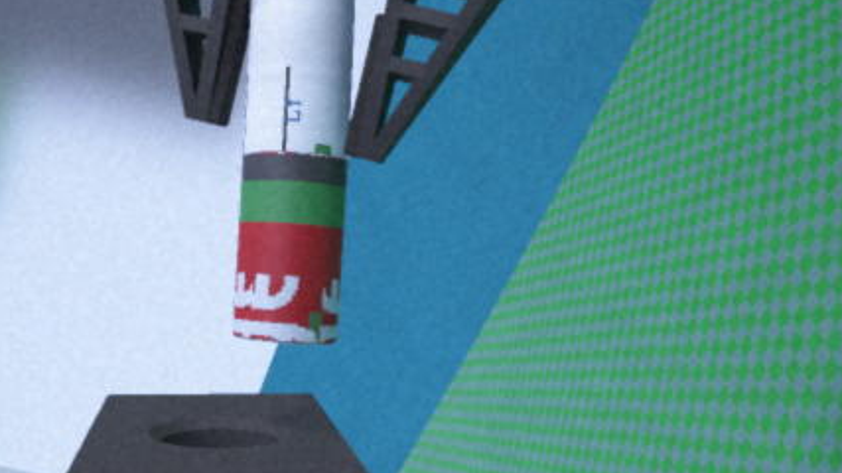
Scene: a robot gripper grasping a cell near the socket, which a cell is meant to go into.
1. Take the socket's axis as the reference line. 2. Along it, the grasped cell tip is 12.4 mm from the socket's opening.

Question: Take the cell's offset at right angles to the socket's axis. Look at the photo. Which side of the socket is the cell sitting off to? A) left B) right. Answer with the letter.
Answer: B
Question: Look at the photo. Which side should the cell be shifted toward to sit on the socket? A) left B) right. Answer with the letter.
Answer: A
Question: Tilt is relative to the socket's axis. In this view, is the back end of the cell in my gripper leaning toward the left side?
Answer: No
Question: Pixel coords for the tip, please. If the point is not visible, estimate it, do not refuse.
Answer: (284, 340)
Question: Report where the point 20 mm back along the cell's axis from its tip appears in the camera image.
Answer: (293, 193)
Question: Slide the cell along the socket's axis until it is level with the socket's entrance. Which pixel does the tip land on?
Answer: (283, 429)
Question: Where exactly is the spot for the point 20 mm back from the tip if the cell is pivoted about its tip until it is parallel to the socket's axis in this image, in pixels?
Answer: (284, 193)
